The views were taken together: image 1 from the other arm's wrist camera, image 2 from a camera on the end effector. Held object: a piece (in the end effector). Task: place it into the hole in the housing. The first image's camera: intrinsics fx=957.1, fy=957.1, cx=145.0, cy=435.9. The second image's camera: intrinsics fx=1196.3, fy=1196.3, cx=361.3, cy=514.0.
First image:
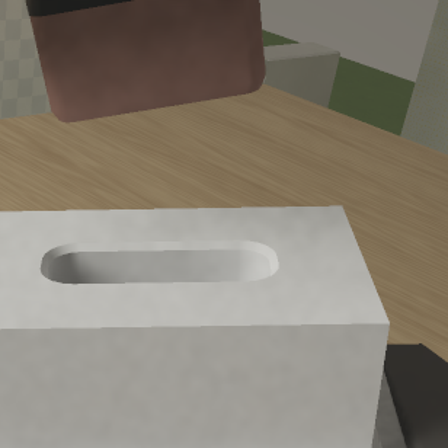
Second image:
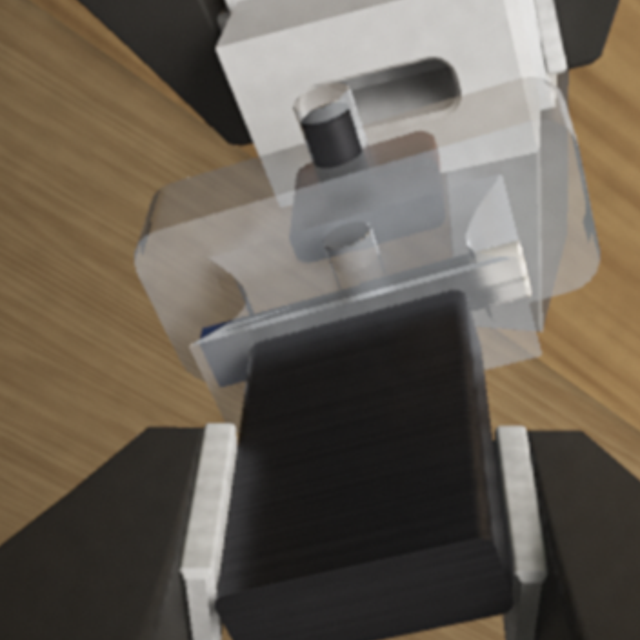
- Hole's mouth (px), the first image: (159, 261)
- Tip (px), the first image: (158, 98)
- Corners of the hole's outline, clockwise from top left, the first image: (51, 246), (266, 242), (274, 277), (44, 281)
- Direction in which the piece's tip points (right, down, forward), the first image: [0.16, 0.76, 0.63]
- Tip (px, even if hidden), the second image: (367, 164)
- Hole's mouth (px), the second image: (379, 100)
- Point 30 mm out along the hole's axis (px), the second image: (343, 255)
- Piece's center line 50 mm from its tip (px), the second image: (364, 457)
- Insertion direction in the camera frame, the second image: [0.12, -0.72, 0.68]
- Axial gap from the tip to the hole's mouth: 12.2 mm
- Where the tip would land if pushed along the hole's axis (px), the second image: (380, 107)
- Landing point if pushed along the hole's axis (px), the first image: (160, 257)
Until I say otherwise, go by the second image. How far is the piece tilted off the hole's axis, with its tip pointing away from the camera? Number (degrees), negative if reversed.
7.2
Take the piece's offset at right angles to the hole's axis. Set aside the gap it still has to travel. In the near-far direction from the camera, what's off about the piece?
It's too far from the camera.
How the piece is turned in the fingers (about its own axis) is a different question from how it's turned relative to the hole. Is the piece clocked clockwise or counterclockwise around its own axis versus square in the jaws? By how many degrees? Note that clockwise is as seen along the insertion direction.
Counterclockwise, 17.7°
